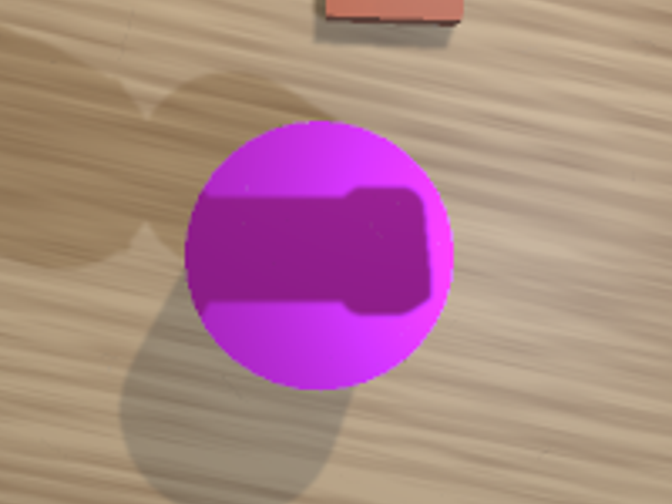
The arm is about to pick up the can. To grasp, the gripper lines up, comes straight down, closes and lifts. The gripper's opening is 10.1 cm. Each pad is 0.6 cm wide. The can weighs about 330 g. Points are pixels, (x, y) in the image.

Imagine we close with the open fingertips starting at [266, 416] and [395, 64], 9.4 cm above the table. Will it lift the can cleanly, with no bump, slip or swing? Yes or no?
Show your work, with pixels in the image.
Way in: clear.
The fingers overlap it by 2.8 cm from their tips.
Width at the pads: 6.5 cm
Once gripped, the pads press on it head-on.
Weight: about 330 g
Center of mass: [318, 235], 0.2 cm horizontally from the middle of where it's gripped
The pads can hold that.
Answer: Yes
